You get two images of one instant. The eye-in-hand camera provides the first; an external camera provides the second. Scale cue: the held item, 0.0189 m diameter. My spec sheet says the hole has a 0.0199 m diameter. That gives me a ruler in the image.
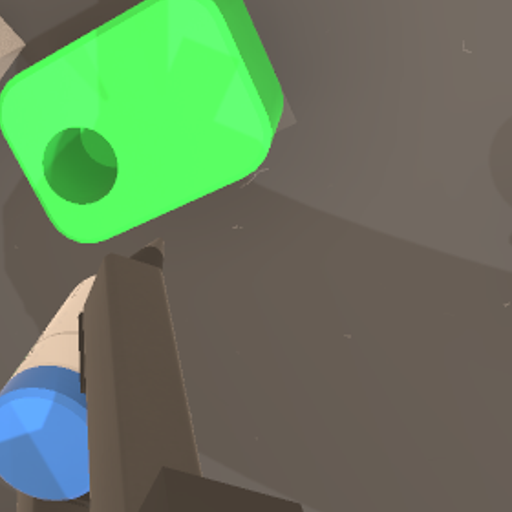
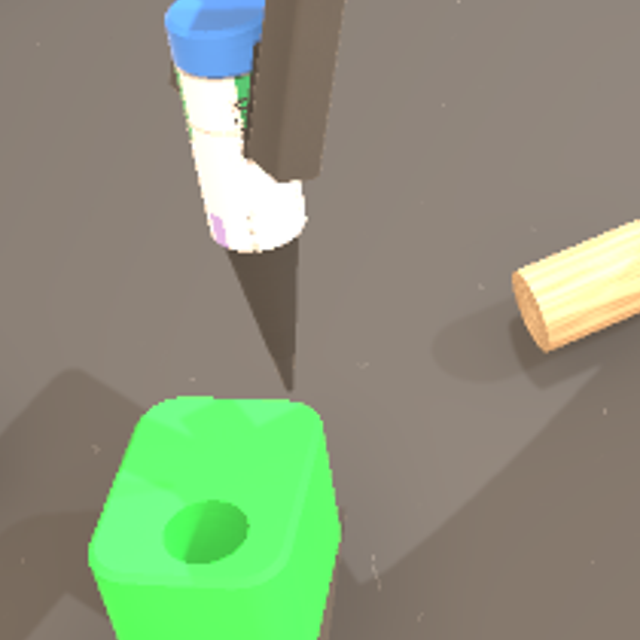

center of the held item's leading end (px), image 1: (160, 241)
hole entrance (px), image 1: (79, 166)
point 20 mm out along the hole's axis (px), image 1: (57, 188)
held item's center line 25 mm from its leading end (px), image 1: (136, 283)
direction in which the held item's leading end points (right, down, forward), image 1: [0.28, -0.45, 0.85]
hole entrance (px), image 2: (205, 531)
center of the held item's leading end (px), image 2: (289, 389)
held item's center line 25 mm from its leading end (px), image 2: (272, 298)
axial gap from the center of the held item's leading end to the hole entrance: 27.1 mm
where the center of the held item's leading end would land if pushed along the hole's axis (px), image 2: (306, 476)
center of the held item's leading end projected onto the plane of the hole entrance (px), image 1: (180, 205)
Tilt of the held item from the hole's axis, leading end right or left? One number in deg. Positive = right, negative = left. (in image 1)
0
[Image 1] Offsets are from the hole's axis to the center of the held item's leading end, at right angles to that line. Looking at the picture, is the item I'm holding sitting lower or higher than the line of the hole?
lower
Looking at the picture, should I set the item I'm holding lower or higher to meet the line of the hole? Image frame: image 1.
higher
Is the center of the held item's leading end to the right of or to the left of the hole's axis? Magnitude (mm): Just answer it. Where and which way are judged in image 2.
25.3 mm right
